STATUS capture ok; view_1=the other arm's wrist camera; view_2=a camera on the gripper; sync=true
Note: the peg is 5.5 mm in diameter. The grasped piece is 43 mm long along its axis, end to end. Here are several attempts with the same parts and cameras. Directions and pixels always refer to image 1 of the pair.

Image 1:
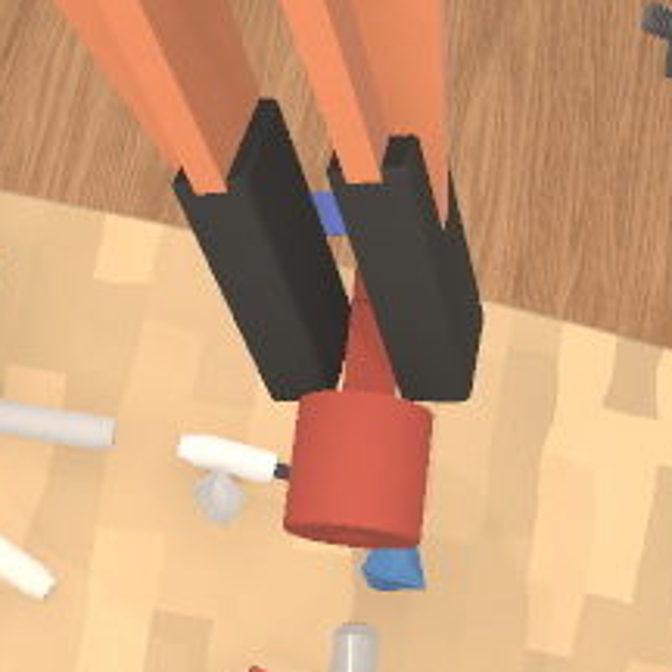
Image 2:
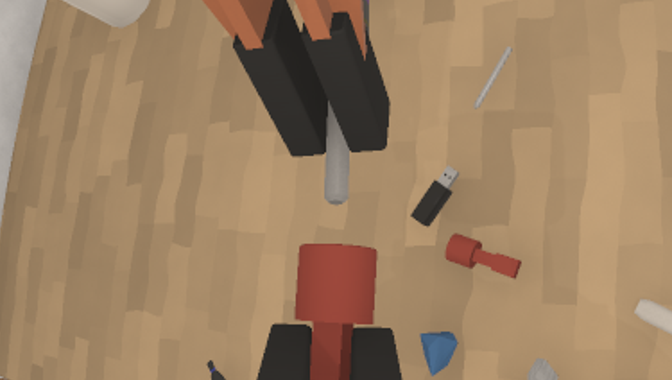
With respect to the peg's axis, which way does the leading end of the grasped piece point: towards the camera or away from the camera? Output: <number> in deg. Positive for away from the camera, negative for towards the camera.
-8
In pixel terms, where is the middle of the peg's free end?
(356, 624)
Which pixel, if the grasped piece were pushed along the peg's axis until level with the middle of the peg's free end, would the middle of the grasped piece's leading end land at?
(347, 624)

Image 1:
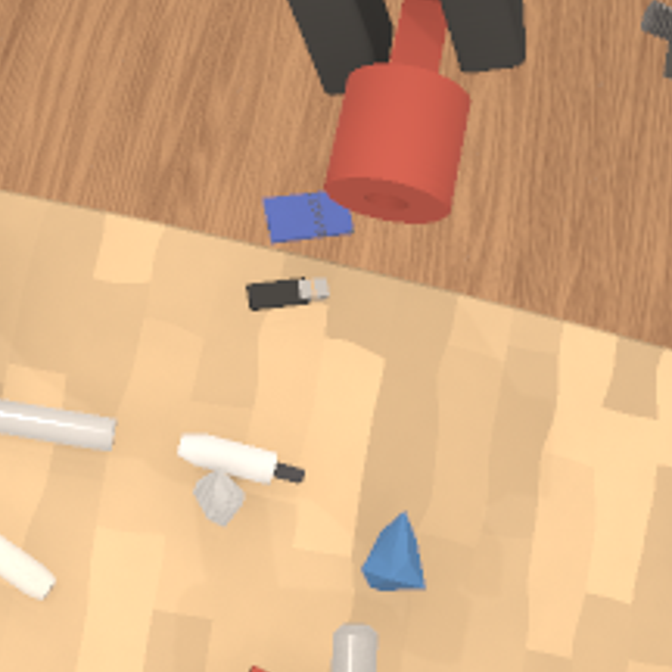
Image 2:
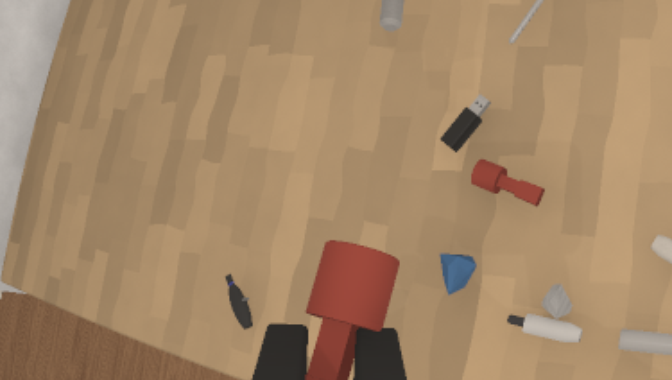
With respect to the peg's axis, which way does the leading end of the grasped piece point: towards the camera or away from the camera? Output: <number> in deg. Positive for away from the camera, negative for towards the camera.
-1
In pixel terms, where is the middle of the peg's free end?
(356, 624)
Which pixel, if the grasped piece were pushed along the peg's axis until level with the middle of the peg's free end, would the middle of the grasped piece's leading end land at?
(367, 623)

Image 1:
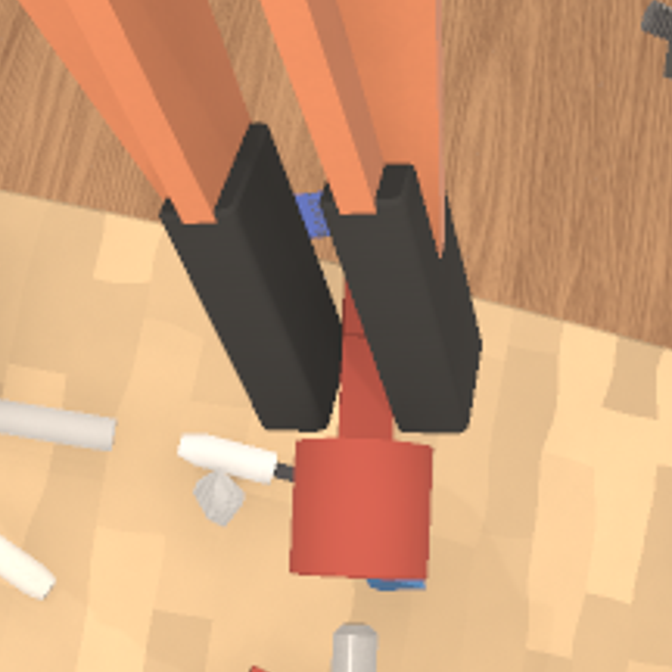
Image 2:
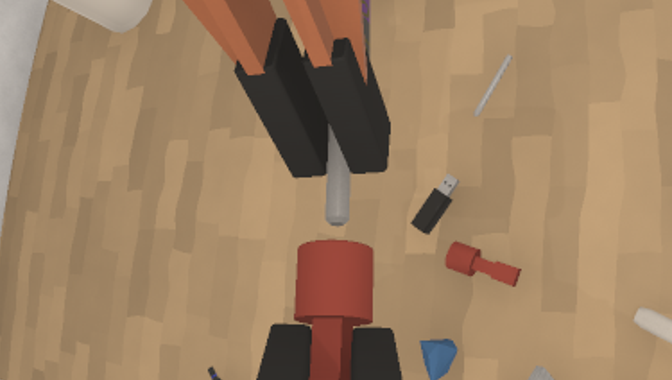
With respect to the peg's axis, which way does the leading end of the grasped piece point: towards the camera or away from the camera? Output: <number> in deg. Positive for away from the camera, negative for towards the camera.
0
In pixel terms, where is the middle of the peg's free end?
(356, 624)
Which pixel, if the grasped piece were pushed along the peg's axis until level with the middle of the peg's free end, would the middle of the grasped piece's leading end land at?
(356, 624)

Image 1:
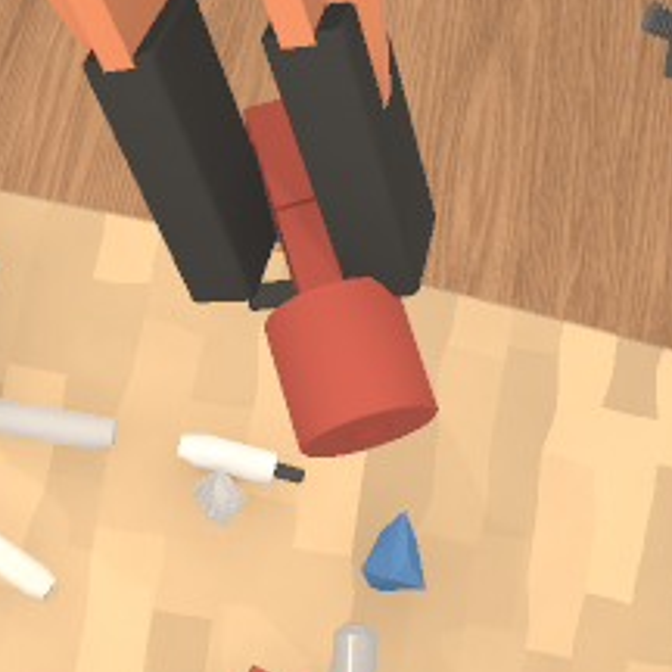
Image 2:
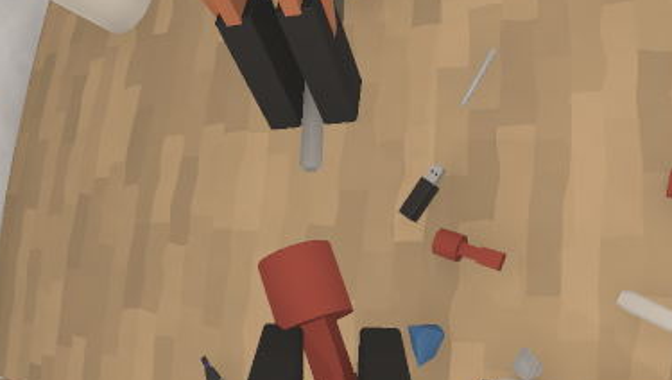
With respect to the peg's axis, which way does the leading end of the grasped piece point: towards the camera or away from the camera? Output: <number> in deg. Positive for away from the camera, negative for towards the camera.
-8
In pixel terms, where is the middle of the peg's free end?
(356, 624)
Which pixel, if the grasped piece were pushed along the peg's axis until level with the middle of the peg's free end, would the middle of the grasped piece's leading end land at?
(360, 628)

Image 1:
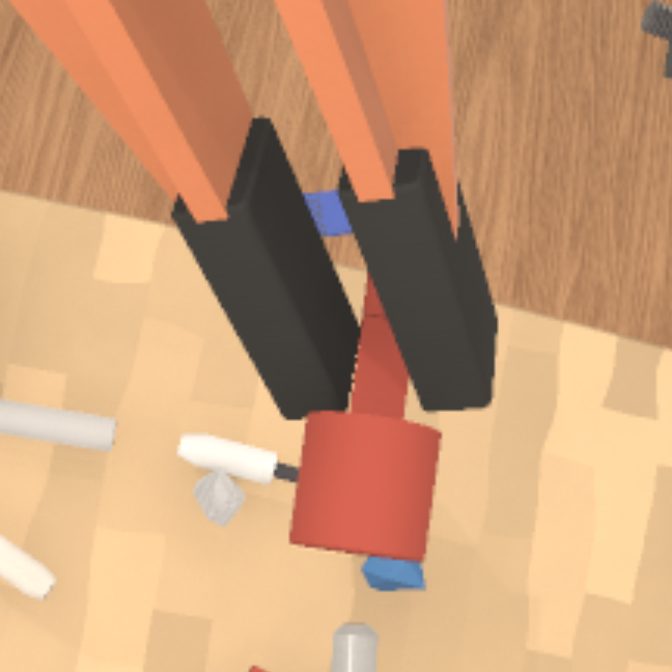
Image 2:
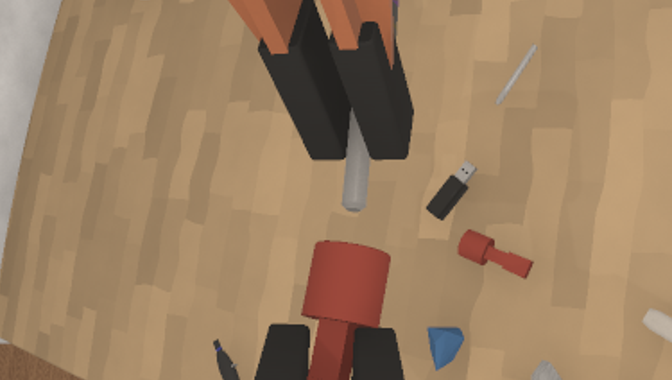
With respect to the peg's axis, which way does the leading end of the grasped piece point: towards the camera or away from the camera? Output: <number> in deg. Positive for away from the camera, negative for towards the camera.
-1
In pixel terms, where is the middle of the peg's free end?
(356, 624)
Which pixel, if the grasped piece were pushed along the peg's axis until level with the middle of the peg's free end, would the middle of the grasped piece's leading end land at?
(352, 623)
